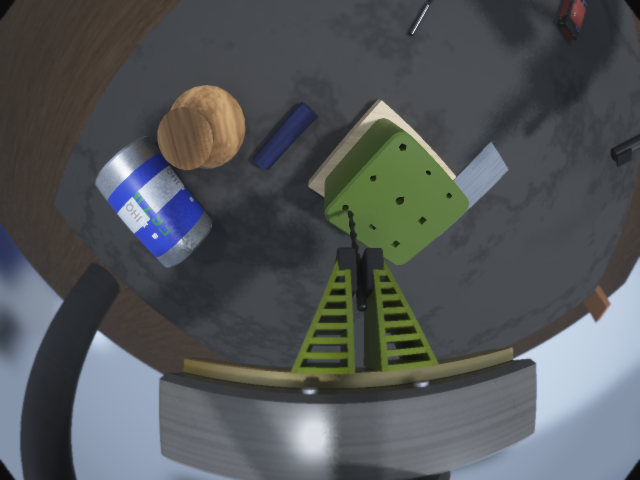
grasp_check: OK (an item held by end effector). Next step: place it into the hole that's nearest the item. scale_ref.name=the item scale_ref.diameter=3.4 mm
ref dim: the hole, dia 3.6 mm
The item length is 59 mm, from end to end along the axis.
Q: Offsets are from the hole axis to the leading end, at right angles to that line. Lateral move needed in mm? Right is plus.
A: -2 mm

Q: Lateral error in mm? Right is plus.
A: 2 mm

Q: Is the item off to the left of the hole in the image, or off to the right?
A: It's off to the right.

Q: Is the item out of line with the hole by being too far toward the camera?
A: No
